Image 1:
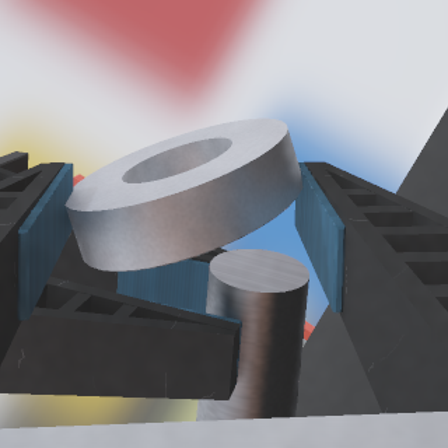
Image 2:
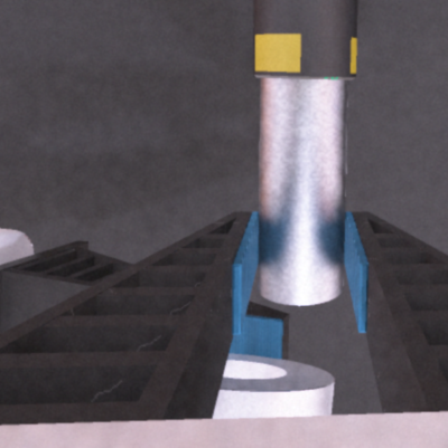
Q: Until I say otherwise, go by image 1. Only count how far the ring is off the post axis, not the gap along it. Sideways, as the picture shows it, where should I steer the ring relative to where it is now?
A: Further right
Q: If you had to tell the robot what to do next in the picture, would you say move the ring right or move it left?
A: I'd say move it right.
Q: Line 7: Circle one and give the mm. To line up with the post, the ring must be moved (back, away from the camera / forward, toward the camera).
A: Back, away from the camera, 11.6 mm
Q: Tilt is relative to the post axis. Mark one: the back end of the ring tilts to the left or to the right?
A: left
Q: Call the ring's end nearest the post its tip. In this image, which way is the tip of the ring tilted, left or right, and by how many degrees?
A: Right, 21.9 degrees
